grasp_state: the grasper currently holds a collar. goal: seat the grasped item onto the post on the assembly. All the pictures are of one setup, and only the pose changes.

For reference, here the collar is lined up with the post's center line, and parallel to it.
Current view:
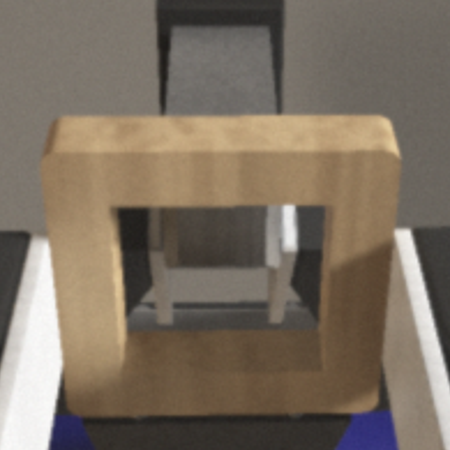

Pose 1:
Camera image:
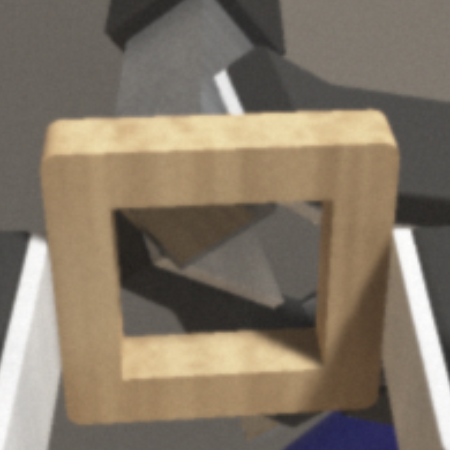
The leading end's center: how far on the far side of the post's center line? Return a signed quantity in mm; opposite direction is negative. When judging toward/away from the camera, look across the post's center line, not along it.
5
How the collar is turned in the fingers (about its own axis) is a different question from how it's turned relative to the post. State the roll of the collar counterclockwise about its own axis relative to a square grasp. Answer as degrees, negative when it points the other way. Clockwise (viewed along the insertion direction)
0
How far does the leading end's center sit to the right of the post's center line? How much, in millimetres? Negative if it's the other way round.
4
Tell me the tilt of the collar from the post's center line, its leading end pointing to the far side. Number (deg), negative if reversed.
1
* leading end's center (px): (219, 253)
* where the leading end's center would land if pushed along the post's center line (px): (219, 246)
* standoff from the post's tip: 2 mm

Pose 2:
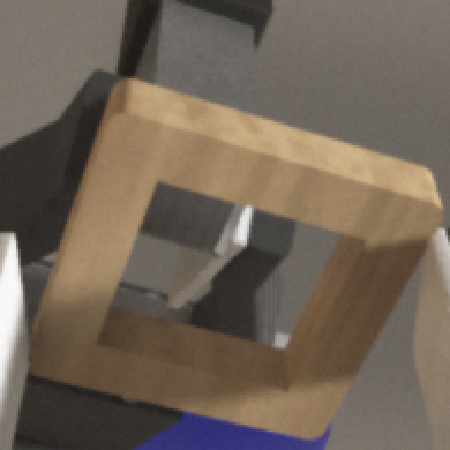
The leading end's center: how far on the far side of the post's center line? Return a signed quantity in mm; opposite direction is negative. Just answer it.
1
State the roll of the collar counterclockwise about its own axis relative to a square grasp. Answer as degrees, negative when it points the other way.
-20
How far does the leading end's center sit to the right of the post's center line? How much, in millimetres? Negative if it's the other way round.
5
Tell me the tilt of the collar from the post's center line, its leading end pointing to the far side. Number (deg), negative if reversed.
0
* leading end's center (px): (226, 253)
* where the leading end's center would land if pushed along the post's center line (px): (225, 214)
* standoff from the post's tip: 9 mm

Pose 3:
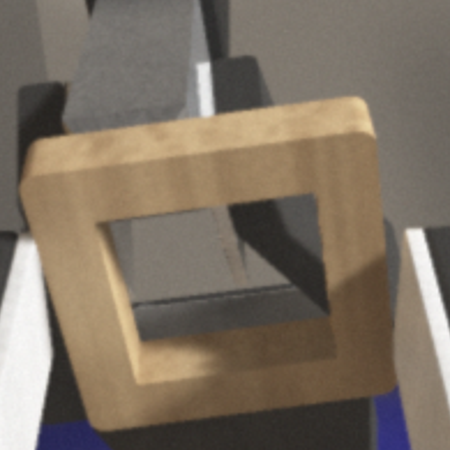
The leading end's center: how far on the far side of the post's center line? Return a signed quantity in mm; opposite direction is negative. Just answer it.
9
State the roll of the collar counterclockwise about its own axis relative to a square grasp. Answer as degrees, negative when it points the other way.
8
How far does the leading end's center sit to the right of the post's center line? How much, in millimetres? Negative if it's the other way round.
12
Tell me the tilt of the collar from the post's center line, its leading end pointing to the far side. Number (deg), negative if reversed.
-3
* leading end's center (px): (220, 253)
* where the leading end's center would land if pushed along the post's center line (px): (220, 236)
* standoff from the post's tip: 4 mm
